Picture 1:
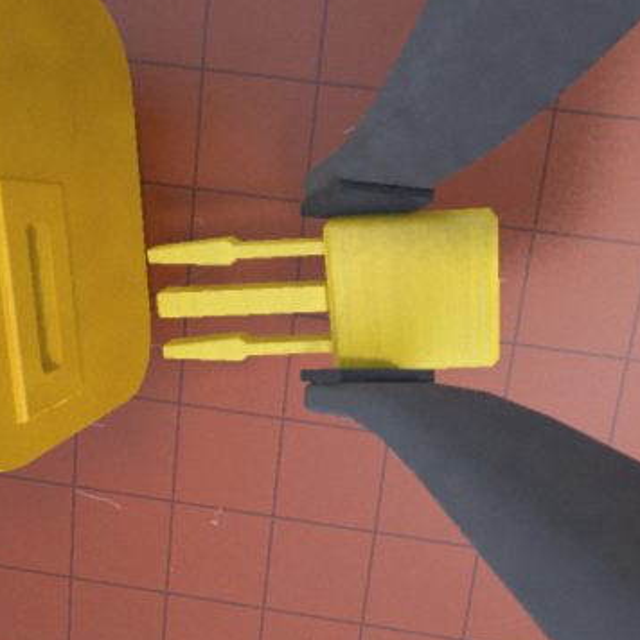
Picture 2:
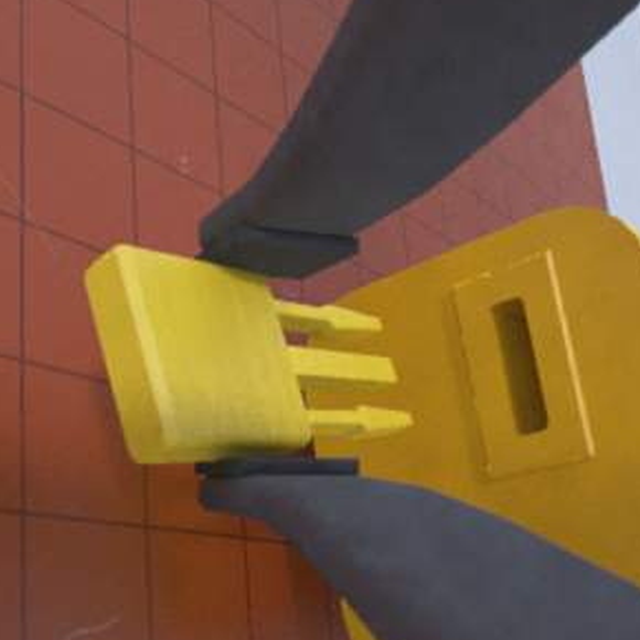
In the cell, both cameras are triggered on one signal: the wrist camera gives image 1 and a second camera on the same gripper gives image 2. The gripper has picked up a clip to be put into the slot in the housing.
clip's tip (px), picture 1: [161, 302]
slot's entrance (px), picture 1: [45, 298]
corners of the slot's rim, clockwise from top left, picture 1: [25, 222], [48, 222], [63, 367], [42, 375]
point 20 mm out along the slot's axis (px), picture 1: [195, 297]
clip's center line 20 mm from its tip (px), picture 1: [291, 296]
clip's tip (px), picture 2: [383, 376]
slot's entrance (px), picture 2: [517, 366]
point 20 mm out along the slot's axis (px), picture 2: [447, 353]
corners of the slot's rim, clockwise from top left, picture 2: [486, 307], [522, 294], [550, 429], [513, 438]
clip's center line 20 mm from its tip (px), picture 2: [300, 368]
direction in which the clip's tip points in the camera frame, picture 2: [0.63, -0.03, 0.78]
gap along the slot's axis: 9.5 mm
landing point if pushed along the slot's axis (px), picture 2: [417, 381]
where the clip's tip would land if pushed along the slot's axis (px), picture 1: [100, 302]
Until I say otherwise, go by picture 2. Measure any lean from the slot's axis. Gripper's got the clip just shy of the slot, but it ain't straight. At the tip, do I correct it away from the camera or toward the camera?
Toward
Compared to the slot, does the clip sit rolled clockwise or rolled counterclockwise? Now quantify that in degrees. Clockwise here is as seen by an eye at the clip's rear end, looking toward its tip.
7° counterclockwise
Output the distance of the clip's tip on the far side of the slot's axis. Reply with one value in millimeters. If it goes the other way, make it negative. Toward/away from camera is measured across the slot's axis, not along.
+15.6
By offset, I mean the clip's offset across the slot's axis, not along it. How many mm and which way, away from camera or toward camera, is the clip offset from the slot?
15.6 mm away from the camera.
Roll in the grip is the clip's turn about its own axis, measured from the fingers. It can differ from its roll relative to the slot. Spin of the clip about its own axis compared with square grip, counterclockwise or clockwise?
counterclockwise
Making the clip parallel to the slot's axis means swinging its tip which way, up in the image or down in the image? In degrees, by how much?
1° down
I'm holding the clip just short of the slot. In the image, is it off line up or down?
down
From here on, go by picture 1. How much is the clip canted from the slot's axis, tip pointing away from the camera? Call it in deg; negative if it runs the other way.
+1
